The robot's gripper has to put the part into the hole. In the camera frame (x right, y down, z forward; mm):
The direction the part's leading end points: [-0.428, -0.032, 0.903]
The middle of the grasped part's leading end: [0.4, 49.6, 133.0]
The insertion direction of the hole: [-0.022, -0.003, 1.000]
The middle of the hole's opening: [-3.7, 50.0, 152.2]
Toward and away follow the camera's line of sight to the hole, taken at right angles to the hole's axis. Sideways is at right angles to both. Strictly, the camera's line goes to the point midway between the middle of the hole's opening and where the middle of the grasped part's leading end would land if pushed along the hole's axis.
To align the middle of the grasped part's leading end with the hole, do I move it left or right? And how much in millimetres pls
Left, 3.6 mm
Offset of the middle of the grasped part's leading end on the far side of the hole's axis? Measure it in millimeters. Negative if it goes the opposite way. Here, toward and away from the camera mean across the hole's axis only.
-0.3
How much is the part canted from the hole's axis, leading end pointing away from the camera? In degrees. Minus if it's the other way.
-3
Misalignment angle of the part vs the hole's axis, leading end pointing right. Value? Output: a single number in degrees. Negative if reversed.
-24
